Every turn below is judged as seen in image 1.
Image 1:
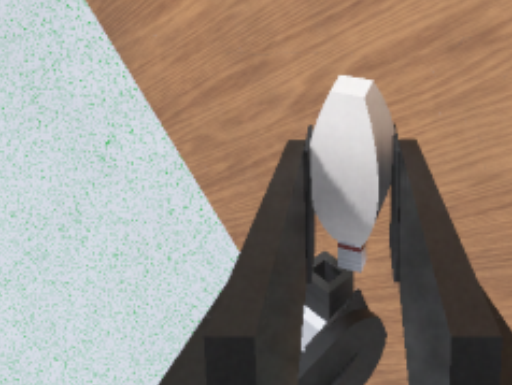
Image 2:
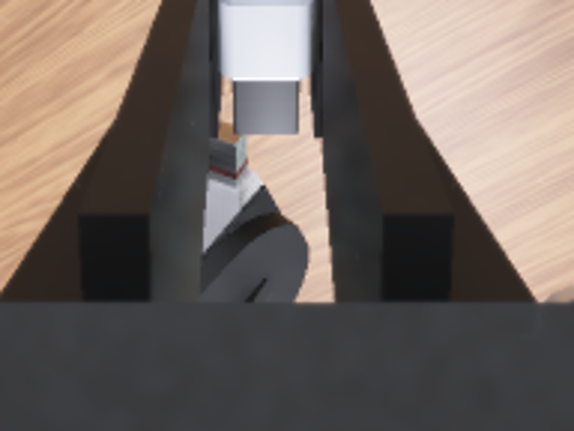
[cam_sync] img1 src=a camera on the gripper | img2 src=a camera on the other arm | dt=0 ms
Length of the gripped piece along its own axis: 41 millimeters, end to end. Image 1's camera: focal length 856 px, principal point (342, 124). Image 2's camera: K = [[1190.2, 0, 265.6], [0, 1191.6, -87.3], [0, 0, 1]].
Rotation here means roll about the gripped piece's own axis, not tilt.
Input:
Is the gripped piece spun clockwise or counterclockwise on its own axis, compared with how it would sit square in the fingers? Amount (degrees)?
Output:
17.8° clockwise
